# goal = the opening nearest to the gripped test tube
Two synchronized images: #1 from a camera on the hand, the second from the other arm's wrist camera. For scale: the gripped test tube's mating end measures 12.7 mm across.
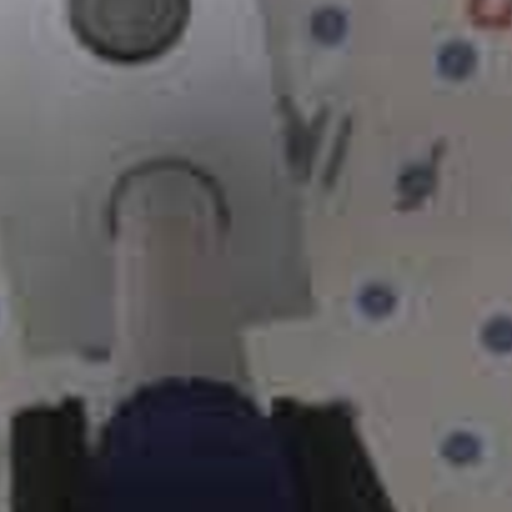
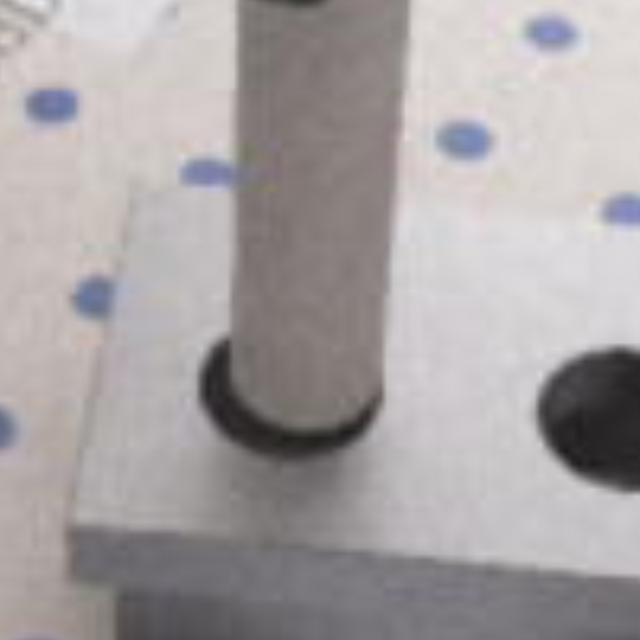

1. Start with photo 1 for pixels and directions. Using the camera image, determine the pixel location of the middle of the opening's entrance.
(167, 216)
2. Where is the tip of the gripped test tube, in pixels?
(167, 211)
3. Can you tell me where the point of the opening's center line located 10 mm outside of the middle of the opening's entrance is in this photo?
(170, 245)
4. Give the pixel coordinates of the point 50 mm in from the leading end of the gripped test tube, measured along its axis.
(184, 409)
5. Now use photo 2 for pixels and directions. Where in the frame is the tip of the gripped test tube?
(306, 377)
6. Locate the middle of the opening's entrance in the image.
(291, 385)
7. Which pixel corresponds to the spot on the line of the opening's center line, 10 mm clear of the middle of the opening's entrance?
(294, 307)
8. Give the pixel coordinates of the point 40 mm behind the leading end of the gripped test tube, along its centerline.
(322, 28)
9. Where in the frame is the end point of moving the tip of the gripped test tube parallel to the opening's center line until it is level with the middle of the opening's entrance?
(305, 387)
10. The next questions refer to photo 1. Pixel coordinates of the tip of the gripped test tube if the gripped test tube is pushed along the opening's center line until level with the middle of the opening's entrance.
(166, 207)
